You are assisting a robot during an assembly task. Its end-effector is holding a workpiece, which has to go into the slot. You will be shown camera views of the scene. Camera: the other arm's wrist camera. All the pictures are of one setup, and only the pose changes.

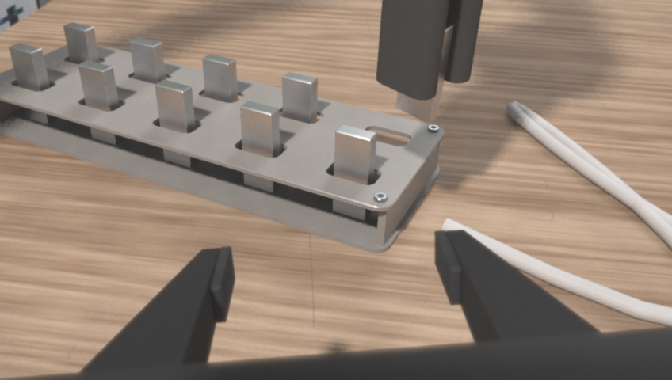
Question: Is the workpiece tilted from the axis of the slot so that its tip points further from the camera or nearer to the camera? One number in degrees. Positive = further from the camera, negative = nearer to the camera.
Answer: 10
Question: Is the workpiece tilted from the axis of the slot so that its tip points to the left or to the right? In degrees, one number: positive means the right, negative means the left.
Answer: -2
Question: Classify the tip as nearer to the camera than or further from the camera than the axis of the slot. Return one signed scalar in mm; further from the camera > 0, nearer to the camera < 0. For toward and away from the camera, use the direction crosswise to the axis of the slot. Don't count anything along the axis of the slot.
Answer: -30.7
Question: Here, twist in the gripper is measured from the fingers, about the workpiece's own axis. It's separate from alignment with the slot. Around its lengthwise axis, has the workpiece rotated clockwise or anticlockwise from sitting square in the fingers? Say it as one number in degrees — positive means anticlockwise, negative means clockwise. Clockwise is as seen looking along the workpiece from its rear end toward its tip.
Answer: 7
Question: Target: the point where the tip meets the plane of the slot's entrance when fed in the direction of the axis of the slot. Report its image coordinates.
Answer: (409, 175)

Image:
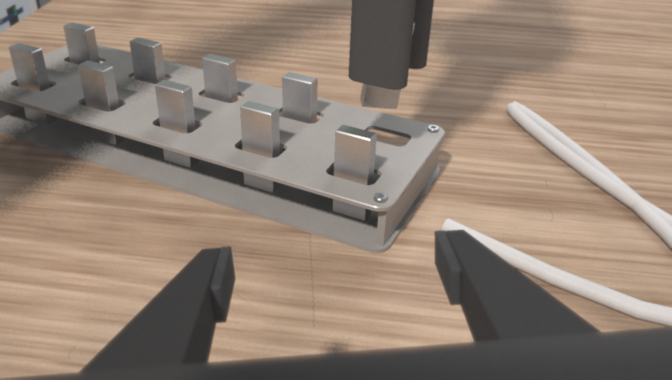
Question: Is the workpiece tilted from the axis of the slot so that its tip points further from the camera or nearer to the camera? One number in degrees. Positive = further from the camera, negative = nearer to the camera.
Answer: 2
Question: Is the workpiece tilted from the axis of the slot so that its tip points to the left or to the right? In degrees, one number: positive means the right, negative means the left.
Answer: -6
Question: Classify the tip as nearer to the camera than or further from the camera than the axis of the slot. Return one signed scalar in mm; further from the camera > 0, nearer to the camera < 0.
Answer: -5.1
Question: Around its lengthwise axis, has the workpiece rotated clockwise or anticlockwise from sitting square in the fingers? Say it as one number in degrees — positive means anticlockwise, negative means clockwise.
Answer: 31
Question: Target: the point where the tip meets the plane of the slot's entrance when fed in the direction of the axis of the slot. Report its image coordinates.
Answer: (375, 140)

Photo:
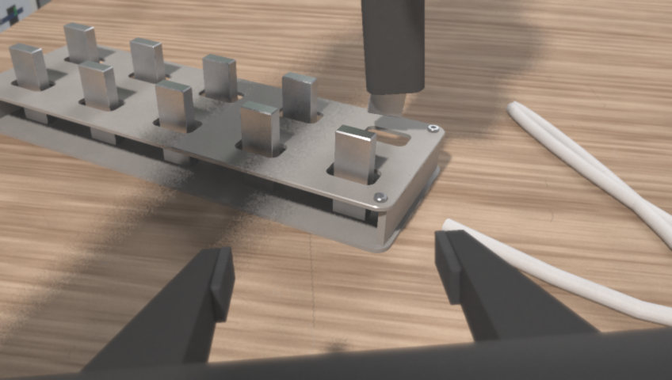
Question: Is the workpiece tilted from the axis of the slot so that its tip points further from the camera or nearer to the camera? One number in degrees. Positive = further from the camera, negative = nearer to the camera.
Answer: -5
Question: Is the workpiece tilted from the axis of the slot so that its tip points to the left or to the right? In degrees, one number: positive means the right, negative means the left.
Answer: -7
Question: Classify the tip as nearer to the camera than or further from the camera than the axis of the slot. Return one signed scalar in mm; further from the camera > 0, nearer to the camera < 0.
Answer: 1.5
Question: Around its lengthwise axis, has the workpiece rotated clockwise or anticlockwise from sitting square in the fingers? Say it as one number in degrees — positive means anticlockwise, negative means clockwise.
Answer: -1
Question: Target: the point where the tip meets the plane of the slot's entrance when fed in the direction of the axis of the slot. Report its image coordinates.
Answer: (382, 133)

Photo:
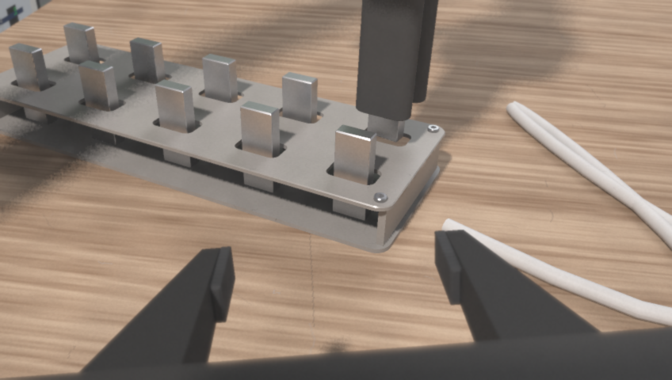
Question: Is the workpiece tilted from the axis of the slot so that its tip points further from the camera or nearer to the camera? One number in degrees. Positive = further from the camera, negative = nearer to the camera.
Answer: 1
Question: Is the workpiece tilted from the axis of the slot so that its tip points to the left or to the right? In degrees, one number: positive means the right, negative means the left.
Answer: 0
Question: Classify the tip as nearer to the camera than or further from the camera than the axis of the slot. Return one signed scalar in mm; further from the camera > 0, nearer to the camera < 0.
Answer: 0.1
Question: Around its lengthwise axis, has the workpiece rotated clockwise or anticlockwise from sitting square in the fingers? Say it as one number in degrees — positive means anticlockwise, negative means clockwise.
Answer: -7
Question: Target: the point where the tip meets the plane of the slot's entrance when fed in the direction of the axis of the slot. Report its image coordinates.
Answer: (385, 135)

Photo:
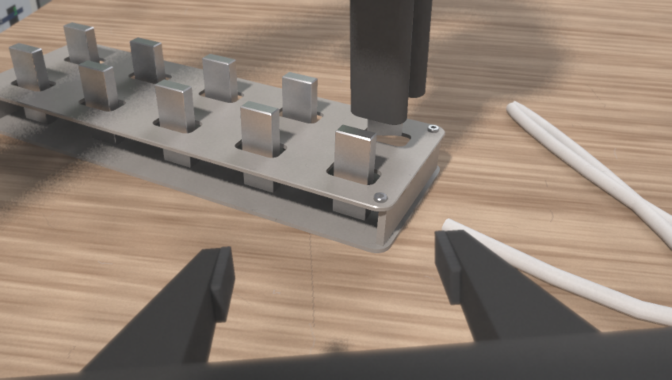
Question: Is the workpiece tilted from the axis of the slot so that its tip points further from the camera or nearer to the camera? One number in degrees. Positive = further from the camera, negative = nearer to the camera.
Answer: 7
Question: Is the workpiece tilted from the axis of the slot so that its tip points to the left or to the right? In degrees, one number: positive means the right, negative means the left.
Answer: 2
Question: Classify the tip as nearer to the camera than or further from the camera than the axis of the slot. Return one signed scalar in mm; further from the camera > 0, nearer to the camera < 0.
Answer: -2.2
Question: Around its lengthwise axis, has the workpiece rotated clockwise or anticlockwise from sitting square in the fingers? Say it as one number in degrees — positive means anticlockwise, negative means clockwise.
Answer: 21
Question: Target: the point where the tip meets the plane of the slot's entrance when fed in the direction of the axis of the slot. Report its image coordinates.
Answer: (383, 138)

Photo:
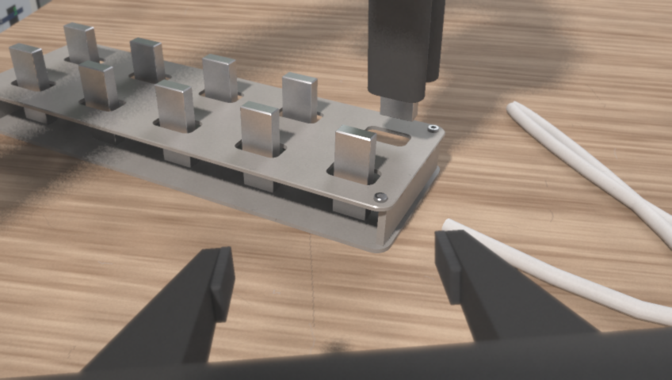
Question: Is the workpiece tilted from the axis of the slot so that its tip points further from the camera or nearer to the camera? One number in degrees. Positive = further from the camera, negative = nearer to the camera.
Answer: 6
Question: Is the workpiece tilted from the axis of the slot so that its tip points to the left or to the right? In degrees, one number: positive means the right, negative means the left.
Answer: 2
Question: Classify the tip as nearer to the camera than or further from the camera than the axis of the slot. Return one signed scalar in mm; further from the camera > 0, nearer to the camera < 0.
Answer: -1.0
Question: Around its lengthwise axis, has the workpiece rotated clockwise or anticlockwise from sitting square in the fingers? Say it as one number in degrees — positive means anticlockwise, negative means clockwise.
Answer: 0
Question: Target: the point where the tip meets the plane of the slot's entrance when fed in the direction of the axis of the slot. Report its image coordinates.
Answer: (396, 137)

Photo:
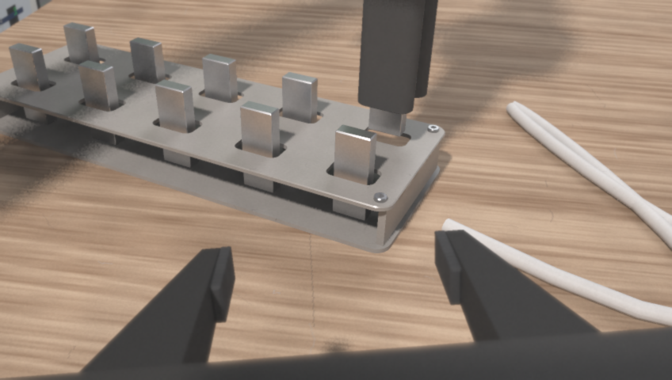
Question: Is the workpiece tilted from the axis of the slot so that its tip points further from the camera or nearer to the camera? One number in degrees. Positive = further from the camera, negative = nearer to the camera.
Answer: 0
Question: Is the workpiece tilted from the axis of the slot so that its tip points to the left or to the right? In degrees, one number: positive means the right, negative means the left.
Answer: 0
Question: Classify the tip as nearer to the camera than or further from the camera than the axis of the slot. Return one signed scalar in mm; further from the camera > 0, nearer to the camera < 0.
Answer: 0.0
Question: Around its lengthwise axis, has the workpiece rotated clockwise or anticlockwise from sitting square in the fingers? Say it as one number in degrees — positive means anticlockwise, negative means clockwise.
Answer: 0
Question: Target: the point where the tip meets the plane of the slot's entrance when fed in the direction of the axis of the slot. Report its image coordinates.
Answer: (386, 135)

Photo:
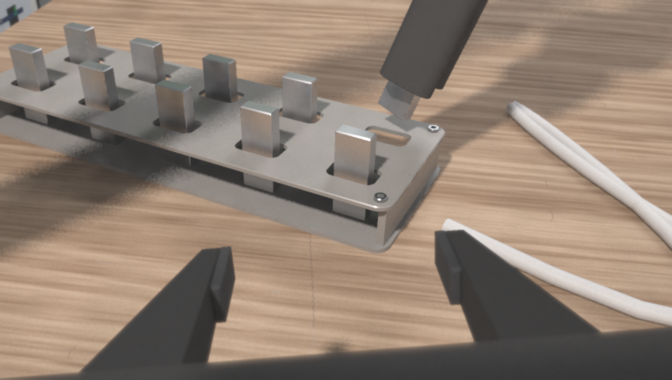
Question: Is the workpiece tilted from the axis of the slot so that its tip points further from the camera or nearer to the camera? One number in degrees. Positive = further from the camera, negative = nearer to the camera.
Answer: -6
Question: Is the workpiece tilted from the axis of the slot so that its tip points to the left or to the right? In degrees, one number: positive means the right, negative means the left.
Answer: -19
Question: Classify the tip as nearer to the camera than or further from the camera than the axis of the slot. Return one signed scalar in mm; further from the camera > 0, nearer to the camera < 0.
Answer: 5.6
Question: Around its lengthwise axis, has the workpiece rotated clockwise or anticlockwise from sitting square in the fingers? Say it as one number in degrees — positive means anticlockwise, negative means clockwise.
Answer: -17
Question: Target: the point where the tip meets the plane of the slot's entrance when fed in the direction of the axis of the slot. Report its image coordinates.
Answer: (391, 130)
